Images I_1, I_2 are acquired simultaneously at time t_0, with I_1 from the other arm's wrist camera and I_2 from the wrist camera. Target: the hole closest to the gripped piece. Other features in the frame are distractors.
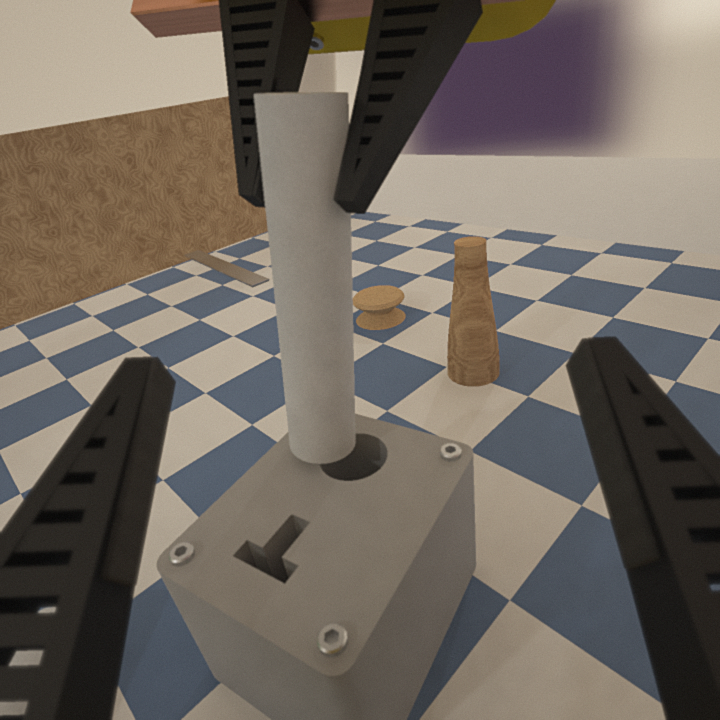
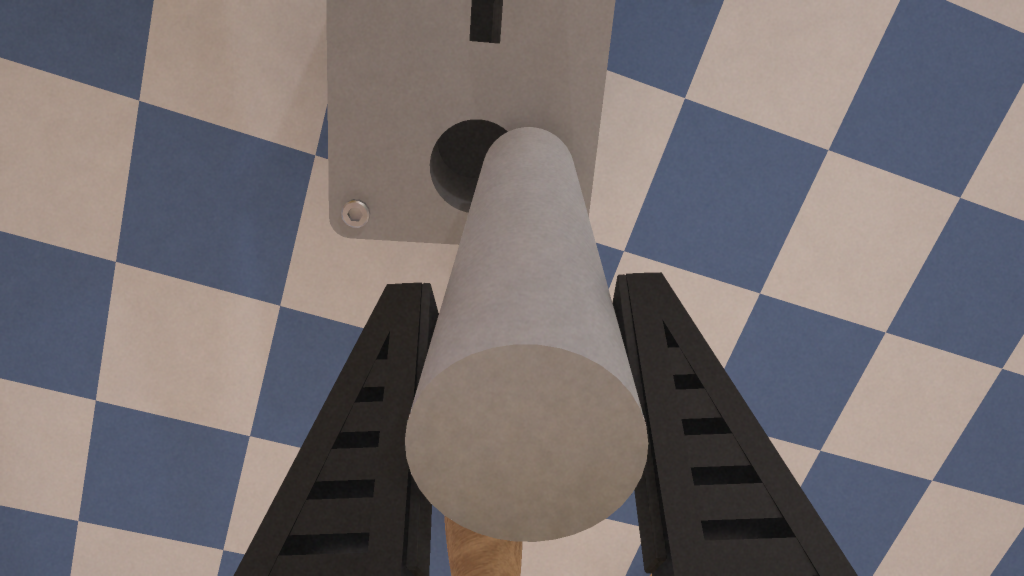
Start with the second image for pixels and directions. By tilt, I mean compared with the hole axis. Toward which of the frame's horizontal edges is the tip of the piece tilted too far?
Toward the top edge

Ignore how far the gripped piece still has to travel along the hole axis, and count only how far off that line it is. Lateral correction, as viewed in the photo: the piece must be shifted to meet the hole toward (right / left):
Left

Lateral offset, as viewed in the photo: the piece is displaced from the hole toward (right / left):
Right

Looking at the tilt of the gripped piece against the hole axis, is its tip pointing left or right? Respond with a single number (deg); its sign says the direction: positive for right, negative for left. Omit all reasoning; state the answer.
+5.6

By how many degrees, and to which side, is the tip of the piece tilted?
5.6° to the right

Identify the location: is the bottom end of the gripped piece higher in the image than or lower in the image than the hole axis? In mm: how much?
Lower, 1.2 mm

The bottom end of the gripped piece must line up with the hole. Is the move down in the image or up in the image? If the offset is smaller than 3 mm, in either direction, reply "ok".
ok
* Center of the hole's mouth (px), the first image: [353, 455]
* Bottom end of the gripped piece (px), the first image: [322, 441]
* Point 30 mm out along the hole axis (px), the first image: [335, 363]
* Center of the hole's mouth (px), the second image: [476, 167]
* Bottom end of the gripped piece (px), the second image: [528, 173]
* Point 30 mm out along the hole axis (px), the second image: [480, 196]
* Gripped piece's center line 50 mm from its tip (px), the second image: [527, 266]
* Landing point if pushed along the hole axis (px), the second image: [527, 172]
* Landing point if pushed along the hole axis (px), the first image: [323, 445]

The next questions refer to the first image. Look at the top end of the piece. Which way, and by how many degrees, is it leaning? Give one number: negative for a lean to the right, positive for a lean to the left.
-7.2°

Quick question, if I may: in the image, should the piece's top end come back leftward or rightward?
It should come back 7.2° leftward.

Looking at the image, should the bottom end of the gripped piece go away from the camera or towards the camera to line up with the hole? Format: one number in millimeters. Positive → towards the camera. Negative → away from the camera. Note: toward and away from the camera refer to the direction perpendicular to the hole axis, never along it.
+7.2
